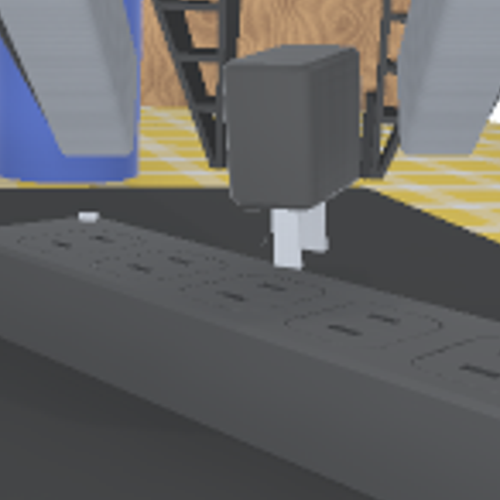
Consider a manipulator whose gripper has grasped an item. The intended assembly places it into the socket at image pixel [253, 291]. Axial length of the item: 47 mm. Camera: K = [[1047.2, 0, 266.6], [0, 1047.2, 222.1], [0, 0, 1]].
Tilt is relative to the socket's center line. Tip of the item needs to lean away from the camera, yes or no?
No
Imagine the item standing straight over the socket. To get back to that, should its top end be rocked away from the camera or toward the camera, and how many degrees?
Away from the camera, 6.3 degrees.
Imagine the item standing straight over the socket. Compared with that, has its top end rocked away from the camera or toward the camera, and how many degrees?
Toward the camera, 6.3 degrees.
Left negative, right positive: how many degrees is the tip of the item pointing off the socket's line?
5.4°
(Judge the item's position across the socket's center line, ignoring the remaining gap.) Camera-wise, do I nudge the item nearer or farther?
nearer
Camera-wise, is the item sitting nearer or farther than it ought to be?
farther
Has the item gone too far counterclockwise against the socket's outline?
Yes
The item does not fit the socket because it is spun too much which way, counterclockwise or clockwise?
counterclockwise
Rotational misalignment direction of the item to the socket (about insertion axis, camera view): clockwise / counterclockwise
counterclockwise
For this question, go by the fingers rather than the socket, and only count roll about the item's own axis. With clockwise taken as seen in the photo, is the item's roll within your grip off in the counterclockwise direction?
No
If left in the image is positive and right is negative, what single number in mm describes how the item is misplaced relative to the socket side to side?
-10.5 mm
